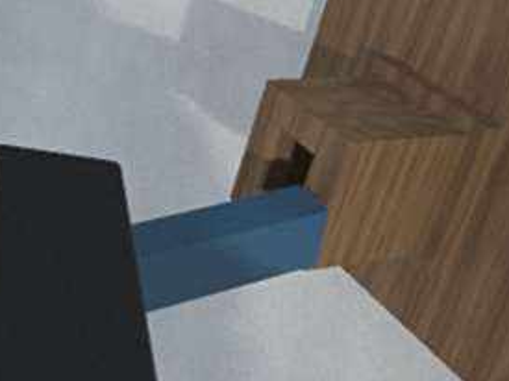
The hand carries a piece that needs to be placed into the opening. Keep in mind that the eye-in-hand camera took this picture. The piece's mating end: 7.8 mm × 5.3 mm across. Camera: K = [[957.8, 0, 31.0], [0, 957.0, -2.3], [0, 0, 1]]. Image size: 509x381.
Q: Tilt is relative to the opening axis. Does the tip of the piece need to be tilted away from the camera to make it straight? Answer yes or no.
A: yes
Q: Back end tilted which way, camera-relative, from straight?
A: Away from the camera.
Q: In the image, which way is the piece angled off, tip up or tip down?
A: Tip up
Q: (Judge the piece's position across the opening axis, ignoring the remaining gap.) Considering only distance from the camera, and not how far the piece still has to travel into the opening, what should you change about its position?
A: Move it farther from the camera
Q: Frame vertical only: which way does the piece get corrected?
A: Toward the top
